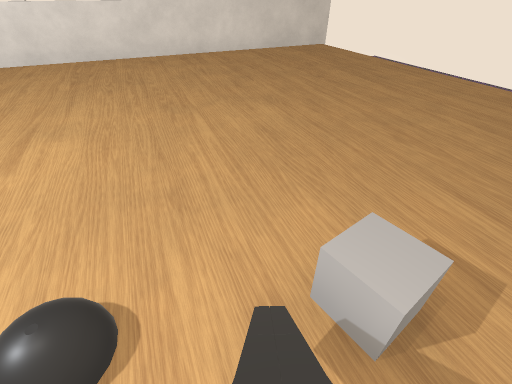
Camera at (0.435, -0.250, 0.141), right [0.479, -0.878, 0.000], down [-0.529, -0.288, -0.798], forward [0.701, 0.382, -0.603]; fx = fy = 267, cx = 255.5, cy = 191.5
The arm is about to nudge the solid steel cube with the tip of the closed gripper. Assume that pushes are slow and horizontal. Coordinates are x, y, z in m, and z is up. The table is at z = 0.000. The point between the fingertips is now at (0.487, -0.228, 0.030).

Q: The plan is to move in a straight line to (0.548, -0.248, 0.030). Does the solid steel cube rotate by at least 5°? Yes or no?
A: Yes
